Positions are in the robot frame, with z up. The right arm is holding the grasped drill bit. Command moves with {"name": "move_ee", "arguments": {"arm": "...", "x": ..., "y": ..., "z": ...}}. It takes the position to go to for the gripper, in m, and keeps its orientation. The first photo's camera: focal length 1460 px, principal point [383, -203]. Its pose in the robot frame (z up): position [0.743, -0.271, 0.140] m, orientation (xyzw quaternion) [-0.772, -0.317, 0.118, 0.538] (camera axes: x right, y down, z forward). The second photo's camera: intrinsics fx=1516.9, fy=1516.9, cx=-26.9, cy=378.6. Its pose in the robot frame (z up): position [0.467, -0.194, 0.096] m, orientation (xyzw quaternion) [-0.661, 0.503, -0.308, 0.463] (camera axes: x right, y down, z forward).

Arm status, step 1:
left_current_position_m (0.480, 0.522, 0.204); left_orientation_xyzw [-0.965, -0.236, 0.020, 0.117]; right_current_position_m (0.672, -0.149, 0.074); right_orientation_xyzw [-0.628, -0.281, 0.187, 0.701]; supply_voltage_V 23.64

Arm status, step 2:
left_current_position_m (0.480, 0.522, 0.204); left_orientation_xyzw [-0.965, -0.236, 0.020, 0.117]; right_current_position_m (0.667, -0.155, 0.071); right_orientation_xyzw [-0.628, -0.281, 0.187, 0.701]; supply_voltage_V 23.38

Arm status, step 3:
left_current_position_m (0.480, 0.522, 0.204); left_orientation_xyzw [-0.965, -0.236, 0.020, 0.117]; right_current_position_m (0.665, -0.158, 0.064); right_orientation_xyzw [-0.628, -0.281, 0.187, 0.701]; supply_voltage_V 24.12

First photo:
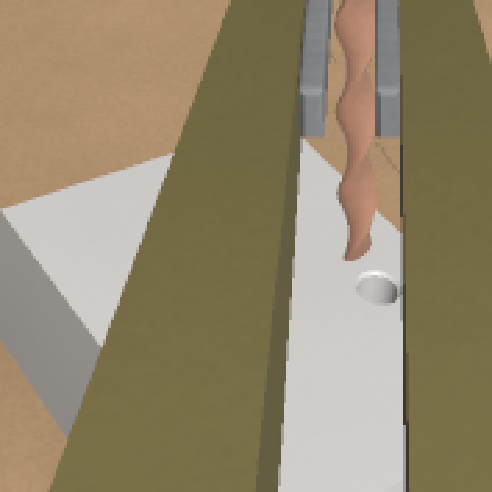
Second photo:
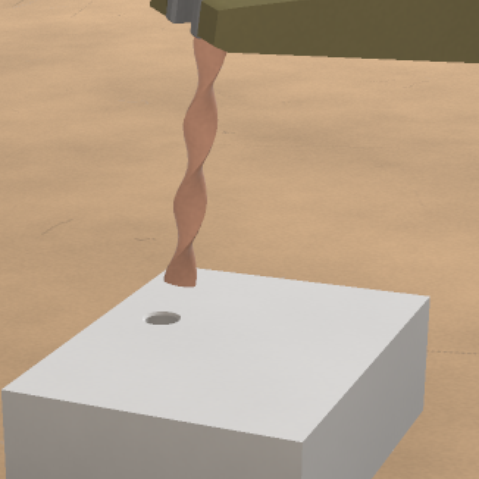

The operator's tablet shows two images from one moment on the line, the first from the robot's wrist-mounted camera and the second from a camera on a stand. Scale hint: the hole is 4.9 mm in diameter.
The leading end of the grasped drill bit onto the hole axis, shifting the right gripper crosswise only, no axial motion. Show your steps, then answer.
Now at (0.665, -0.158, 0.064)
Move by (0.002, 0.003, 0.000)
x: 0.665 + 0.002 = 0.667
y: -0.158 + 0.003 = -0.155
z: 0.064 + 0.000 = 0.064
Answer: {"name": "move_ee", "arguments": {"arm": "right", "x": 0.667, "y": -0.155, "z": 0.064}}
